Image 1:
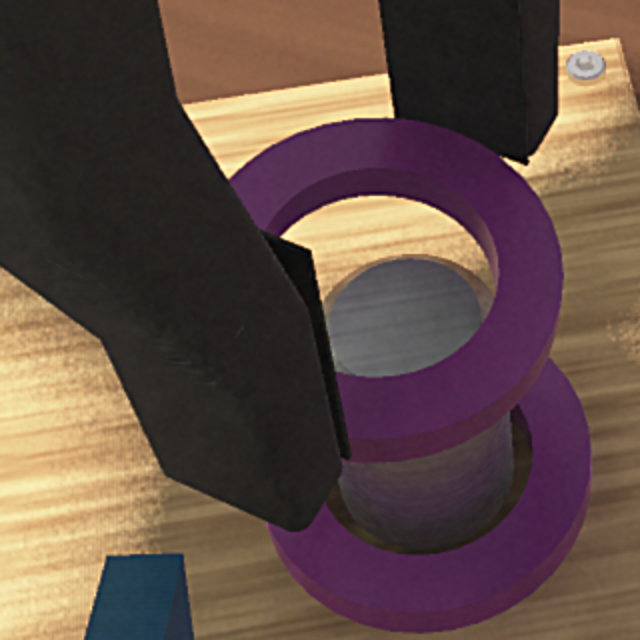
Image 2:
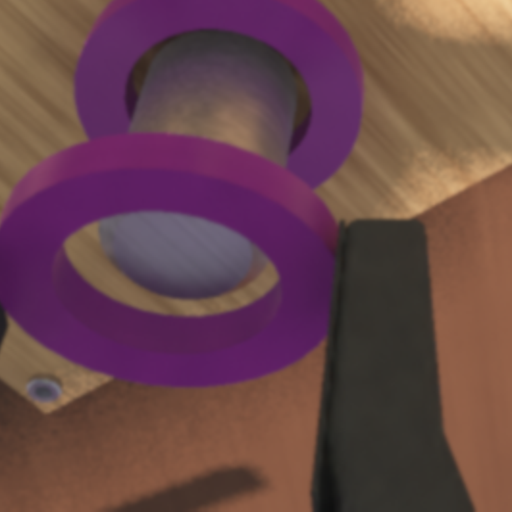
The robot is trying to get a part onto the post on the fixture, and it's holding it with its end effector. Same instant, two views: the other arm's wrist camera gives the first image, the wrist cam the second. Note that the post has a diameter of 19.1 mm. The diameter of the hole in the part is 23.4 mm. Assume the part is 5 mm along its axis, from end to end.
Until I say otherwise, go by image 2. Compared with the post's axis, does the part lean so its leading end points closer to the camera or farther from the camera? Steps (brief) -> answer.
If it were straight, the part would be seen about 46° from end-on
It's seen about 52° from end-on
Its back end leans 52 - 46 = 6° farther from the camera, so its leading end points closer to the camera
Answer: Closer
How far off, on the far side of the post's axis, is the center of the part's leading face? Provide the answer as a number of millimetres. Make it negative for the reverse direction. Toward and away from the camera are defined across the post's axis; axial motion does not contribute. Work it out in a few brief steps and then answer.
Image 2: leading end at (175, 248), post at (182, 251)
Image 1: leading end at (376, 295), post at (405, 321)
Let g be the gap along the axis, d the offset away from image 2's camera, and s the offset to the right in image 2
s ≈ -0.8 mm
In image 2 it looks -0.1 mm out along the axis: 0.72 g + 0.7 d = -0.1
In image 1 it looks 2.9 mm out along the axis: 0.56 g - 0.65 d + 0.51 s = 2.9
Solving: g = 2.6 mm, d = -2.8 mm
Answer: -2.8
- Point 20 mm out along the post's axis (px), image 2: (145, 401)
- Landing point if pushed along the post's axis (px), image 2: (179, 231)
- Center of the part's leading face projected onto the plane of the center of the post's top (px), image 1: (379, 310)
